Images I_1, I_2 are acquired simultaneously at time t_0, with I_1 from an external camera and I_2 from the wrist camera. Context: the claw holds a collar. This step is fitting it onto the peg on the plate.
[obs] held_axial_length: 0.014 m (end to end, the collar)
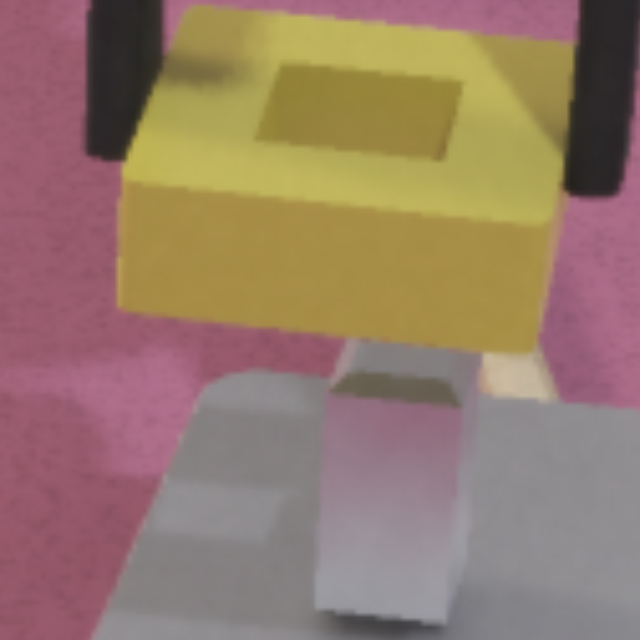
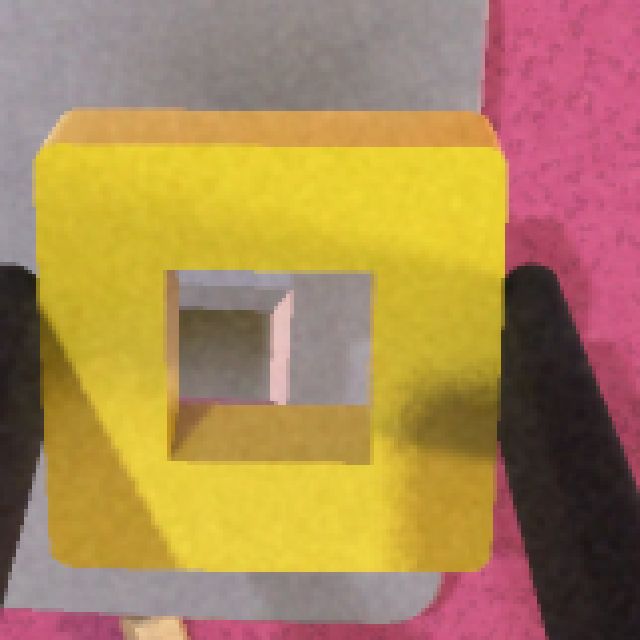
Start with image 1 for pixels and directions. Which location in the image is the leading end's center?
(349, 240)
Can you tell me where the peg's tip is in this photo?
(406, 353)
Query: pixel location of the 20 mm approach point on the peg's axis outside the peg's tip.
(417, 174)
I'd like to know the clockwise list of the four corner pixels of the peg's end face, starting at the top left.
(365, 326), (462, 336), (447, 380), (348, 369)
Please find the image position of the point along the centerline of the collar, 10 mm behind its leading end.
(357, 148)
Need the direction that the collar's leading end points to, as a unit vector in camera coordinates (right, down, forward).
[-0.02, 0.75, 0.66]
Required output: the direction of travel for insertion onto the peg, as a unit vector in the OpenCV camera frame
[0.00, 0.77, 0.63]
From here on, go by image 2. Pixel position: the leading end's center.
(273, 317)
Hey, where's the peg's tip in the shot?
(223, 354)
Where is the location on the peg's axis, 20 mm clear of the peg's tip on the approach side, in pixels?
(218, 432)
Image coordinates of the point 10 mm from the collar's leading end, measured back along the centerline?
(270, 353)
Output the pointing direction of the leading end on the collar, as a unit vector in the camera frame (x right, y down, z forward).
[0.03, -0.17, 0.99]
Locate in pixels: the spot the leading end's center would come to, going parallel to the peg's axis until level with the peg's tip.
(273, 258)
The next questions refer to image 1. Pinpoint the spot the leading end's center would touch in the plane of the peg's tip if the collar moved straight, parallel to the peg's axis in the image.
(341, 395)
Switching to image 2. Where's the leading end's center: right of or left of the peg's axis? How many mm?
5.1 mm right
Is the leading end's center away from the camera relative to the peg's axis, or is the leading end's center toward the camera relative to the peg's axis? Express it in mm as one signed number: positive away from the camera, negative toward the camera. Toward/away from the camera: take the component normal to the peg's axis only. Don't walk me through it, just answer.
-11.3
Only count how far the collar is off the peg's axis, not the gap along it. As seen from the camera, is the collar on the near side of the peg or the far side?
near
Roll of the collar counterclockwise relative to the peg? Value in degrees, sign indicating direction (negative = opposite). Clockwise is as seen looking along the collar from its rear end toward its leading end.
2.3
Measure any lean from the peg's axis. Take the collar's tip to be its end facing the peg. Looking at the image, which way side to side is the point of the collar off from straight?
Right
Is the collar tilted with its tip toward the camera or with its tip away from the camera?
It's tilted 1.8° with its tip away from the camera.
